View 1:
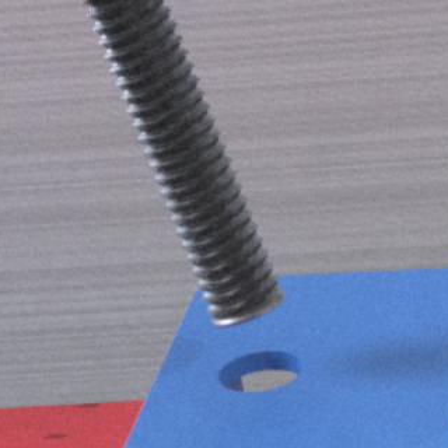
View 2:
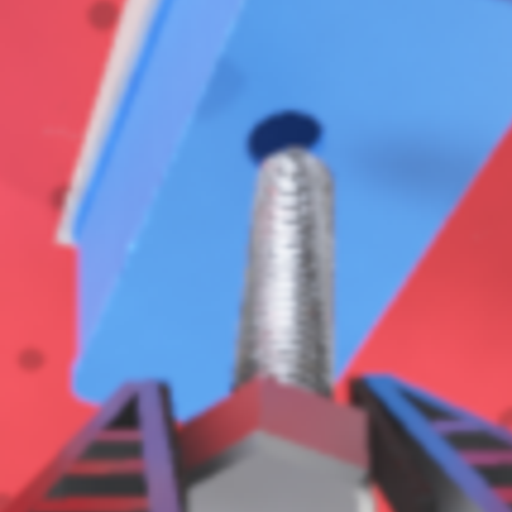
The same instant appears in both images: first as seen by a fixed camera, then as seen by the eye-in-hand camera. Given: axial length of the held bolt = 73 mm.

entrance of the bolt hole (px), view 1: (260, 371)
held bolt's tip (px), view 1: (249, 311)
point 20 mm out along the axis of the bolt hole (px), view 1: (239, 251)
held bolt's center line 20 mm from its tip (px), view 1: (199, 187)
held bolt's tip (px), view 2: (295, 183)
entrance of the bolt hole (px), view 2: (285, 143)
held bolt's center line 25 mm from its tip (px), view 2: (290, 267)
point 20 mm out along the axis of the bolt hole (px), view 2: (305, 226)
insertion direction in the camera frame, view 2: [-0.03, -0.66, 0.75]
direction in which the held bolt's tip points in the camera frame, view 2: [0.17, -0.48, 0.86]
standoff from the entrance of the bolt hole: 10.1 mm
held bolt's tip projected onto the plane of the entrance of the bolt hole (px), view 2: (285, 143)
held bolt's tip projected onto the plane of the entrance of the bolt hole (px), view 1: (260, 371)
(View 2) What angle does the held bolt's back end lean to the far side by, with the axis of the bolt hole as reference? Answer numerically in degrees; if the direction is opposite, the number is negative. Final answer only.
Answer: -14
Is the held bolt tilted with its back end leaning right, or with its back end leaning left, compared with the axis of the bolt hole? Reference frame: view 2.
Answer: left
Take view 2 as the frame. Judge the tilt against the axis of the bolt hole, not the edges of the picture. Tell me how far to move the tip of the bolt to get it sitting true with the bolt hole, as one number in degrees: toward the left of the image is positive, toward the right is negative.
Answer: 7°
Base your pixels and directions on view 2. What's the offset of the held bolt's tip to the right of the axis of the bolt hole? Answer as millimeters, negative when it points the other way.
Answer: 0.0
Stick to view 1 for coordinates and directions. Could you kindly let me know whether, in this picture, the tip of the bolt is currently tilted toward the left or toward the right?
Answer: The tip is tilted toward the right.
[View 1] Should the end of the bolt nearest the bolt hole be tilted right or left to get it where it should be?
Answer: left
